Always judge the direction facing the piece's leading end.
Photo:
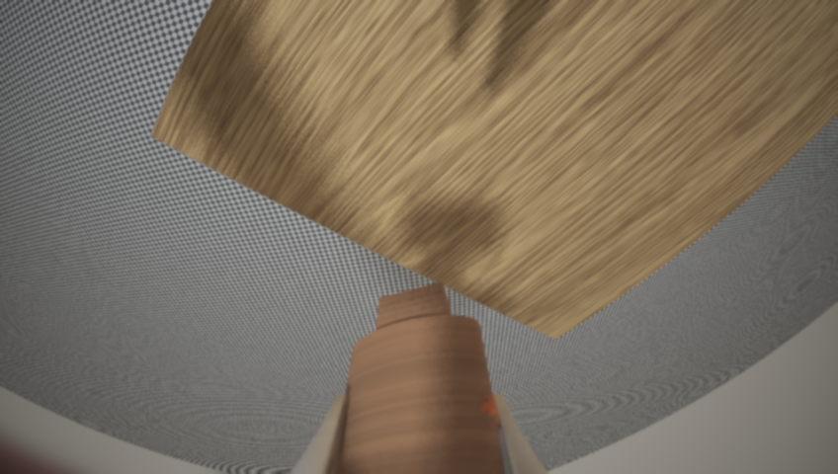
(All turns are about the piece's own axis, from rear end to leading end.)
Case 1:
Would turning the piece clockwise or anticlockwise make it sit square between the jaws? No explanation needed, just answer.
Anticlockwise
